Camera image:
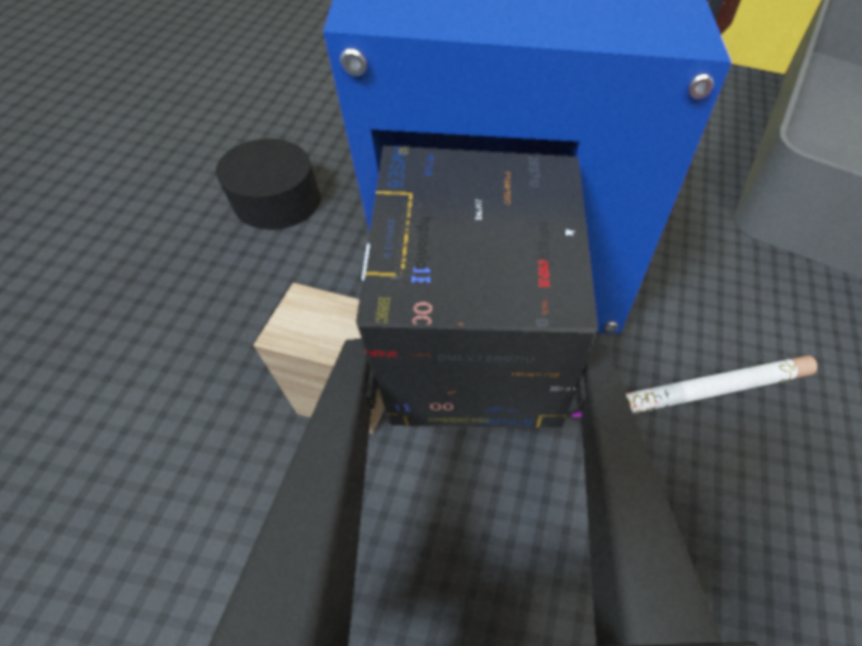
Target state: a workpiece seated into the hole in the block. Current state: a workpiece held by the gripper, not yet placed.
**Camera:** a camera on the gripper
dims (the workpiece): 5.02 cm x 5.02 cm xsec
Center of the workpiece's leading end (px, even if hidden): (481, 223)
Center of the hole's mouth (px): (476, 216)
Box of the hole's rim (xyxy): [370, 128, 579, 279]
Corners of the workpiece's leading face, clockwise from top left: (386, 146), (575, 157), (551, 279), (407, 274)
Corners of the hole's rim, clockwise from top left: (370, 128), (579, 141), (553, 279), (397, 274)
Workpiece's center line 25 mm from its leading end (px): (480, 288)
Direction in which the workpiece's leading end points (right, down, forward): [-0.03, -0.88, 0.48]
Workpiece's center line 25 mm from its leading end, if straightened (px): (480, 287)
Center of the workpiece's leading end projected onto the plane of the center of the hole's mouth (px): (481, 218)
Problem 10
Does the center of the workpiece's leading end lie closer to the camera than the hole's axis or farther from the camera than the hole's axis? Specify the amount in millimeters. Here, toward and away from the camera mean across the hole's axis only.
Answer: 1 mm farther
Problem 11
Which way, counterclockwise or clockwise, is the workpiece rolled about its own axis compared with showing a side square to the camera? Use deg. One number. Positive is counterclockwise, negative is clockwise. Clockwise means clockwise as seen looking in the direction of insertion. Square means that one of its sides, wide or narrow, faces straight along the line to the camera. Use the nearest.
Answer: 0
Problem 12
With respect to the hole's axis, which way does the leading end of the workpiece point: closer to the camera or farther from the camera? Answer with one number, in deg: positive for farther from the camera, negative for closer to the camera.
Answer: -1
